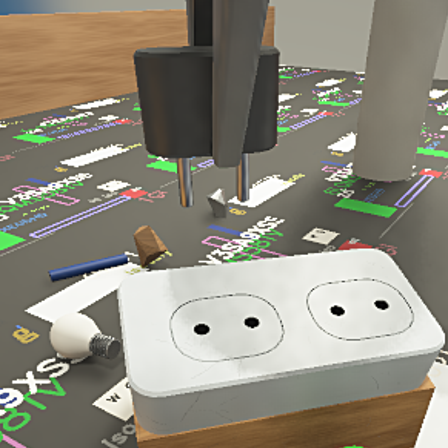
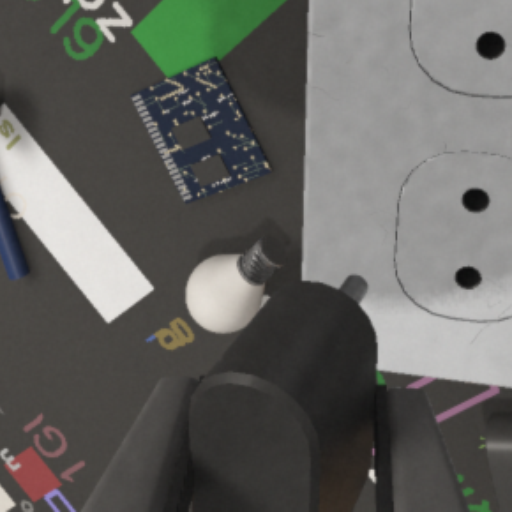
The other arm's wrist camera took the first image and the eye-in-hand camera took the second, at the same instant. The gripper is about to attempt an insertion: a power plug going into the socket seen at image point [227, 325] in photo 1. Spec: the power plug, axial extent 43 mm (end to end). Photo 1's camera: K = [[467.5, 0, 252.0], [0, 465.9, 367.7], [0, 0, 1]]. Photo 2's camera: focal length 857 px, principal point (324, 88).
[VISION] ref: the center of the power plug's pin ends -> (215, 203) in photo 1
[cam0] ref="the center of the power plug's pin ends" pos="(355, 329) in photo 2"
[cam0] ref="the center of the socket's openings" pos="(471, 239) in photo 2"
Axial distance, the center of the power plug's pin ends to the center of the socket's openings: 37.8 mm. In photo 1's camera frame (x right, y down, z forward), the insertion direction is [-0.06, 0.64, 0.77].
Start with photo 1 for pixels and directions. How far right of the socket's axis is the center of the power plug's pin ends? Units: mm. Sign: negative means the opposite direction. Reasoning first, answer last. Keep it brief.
Tip at (215, 203), socket at (227, 325)
Gap along the axis ≈ 37.8 mm
Pushed straight in, it lands at (215, 289)
Its miss has a component of 12.4 px left
Scale that way ≈ 2.62 px/mm
Offset = 12.4 / 2.62 = 4.7 mm
Answer: -4.7
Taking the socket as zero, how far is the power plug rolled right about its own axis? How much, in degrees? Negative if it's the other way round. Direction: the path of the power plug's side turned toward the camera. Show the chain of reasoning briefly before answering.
Across its tip, its midline runs from (181, 206) to (249, 200)
Matched to the socket, that would run from (181, 206) to (249, 200)
So it's rolled about 0°
Answer: 0
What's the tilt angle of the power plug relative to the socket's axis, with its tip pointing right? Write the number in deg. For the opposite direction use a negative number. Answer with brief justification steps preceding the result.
Tip at (215, 203)
30 mm back along its center line: (210, 101)
If it were straight, that would be at (216, 107)
The difference has a component of 6.2 px left
At about 3.47 px/mm, that's 6.2 / 3.47 = 1.8 mm
Its tail end leans asin(1.8 / 30) = 3° that way, so its tip points right
Answer: 3
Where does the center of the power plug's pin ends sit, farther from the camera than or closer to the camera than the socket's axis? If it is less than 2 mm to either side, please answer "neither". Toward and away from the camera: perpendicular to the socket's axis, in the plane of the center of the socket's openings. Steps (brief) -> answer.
Photo 1: tip at (215, 203), socket at (227, 325)
Photo 2: tip at (355, 329), socket at (471, 239)
Let g be the gap along the axis, d the offset away from photo 1's camera, and s the offset to the right in photo 1
s ≈ -4.7 mm
In photo 1 it looks 40.8 mm out along the axis: 0.71 g + 0.71 d + 0.01 s = 40.8
In photo 2 it looks -20.4 mm across the axis (right is positive): -0.96 d + 0.29 s = -20.4
Solving: g = 37.7 mm, d = 19.8 mm
Answer: Farther
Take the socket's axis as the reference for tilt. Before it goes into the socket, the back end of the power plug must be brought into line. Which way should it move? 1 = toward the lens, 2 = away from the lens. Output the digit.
1
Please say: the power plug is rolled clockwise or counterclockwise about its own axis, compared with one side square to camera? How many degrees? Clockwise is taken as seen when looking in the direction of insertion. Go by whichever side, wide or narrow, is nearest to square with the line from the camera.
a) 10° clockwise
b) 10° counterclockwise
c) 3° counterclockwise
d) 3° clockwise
b
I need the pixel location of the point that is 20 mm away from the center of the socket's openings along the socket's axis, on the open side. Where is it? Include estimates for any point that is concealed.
(228, 283)
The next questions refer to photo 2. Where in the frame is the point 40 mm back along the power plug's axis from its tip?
(258, 488)
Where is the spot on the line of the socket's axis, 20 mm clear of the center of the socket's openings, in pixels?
(471, 288)
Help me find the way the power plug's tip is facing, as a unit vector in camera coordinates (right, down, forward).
[0.37, -0.31, 0.88]
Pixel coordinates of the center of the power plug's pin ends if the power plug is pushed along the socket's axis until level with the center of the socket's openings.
(378, 230)
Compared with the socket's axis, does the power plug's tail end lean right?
No
